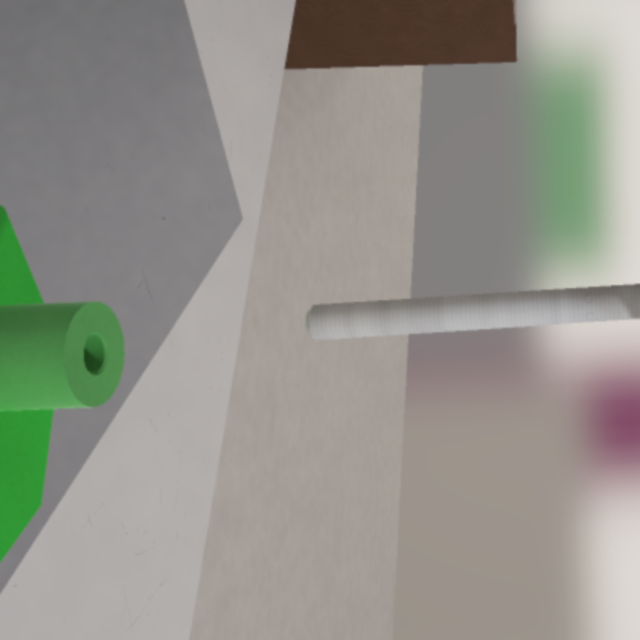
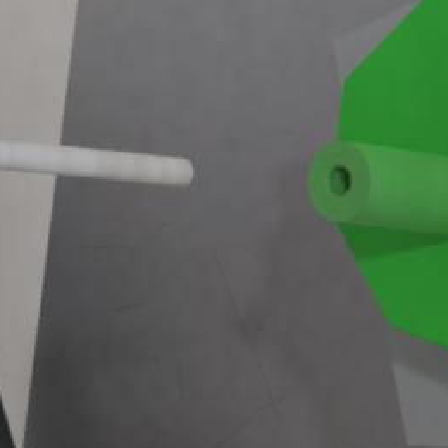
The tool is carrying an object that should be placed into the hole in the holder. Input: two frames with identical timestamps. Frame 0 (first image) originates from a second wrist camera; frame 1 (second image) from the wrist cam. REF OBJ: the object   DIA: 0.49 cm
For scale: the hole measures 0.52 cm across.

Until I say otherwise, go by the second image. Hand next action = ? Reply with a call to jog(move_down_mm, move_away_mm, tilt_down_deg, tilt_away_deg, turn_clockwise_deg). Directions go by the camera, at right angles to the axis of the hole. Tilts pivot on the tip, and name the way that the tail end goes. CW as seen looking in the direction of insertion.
jog(-2.2, -2.1, -2, 0, 0)
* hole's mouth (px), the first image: (96, 353)
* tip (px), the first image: (308, 322)
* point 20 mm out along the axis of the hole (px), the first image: (244, 347)
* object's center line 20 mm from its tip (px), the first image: (453, 313)
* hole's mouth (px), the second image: (337, 180)
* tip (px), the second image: (187, 172)
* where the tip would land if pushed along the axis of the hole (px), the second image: (327, 191)
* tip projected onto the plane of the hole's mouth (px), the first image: (97, 331)

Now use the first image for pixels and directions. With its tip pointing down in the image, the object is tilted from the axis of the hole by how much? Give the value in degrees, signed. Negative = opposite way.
1
